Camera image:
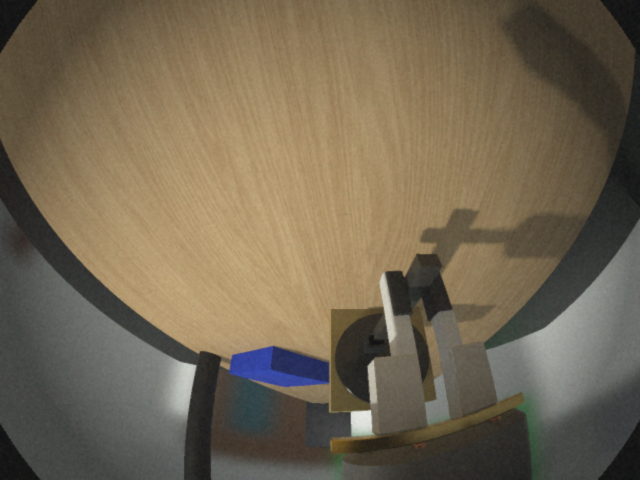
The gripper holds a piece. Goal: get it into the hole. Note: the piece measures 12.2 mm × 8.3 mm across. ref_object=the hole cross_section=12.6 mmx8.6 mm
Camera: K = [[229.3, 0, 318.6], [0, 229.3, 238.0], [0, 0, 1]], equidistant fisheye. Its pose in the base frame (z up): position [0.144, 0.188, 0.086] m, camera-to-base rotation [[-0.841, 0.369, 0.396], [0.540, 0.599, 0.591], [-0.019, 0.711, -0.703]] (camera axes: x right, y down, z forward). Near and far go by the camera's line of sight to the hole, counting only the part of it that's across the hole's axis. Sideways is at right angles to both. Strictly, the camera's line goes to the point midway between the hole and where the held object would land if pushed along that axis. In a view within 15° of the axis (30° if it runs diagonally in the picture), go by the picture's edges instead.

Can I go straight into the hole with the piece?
Not yet. Swing the piece's rear end 4.0 degrees nearer to the camera, pivoting on its tip. Shift the piece 0.7 mm to the left and 0.9 mm further from the camera. Then guide it straight in.
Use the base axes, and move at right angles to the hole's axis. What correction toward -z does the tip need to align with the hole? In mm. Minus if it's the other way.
+1.2
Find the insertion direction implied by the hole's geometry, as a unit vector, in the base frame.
[0.54, 0.84, 0.00]
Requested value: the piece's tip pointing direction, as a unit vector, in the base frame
[0.59, 0.80, 0.04]
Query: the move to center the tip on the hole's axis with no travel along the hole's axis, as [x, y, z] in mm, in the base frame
[0.0, 0.0, -1.2]
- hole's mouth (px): [377, 339]
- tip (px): [381, 334]
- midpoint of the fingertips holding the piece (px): [410, 276]
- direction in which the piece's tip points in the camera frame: [-0.07, 0.73, 0.68]
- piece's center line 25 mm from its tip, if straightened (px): [390, 320]
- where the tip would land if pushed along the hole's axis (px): [377, 340]
